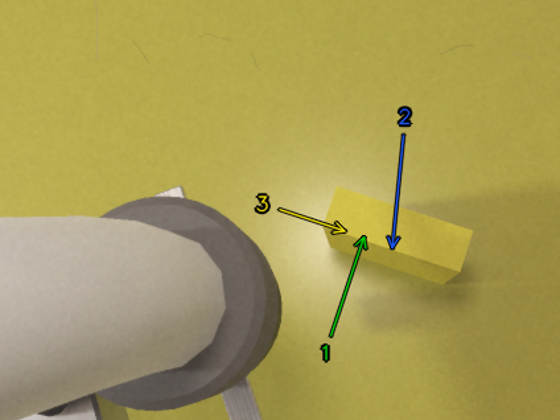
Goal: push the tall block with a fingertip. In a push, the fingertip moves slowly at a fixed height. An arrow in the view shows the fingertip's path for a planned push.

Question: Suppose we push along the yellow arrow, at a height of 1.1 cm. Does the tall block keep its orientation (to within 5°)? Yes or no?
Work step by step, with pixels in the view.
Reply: The push goes from (279, 209) to (344, 231).
In the view, it goes mostly right.
The center of mass is at (394, 239). Projected to the push's height, it's at (392, 246).
The push's line passes through the center of mass.
Pushing right, through the center of mass, slides it with almost no turn.
Answer: Yes
